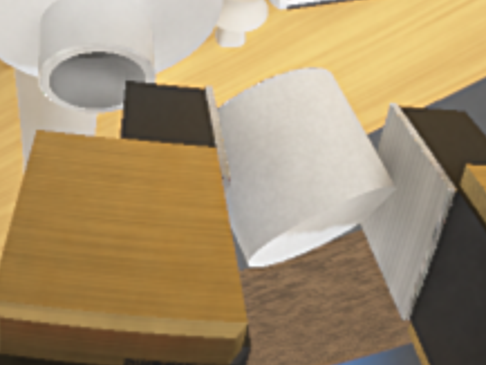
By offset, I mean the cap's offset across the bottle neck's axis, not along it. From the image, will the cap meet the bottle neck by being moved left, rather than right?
Yes

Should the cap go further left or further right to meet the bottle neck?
left

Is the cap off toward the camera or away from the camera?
away from the camera

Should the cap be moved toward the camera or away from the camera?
toward the camera

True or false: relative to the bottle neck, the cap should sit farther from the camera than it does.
False

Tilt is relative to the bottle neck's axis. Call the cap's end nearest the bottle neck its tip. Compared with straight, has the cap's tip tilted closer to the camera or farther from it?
Closer to the camera.

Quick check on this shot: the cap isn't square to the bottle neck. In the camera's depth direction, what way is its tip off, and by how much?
Toward the camera, 9°

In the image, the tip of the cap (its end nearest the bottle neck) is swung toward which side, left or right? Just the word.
left

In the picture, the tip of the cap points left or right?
left

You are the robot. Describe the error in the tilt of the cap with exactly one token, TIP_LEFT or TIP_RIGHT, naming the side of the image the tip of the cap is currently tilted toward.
TIP_LEFT
